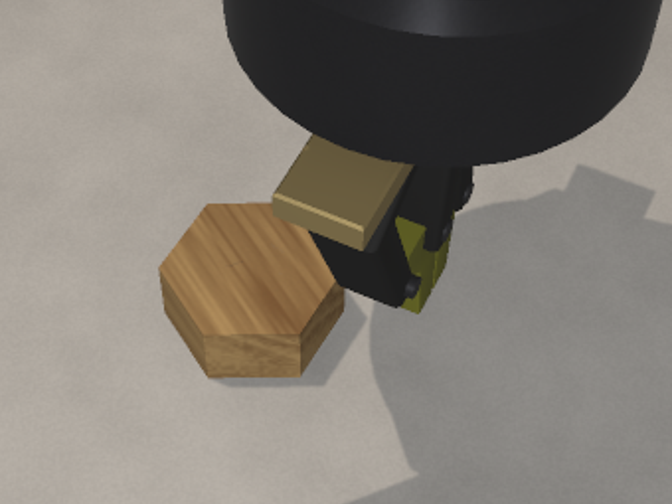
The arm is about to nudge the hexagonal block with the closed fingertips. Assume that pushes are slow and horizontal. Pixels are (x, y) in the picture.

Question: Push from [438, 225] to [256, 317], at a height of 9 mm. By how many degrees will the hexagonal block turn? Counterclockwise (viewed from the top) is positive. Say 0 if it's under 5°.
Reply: -57
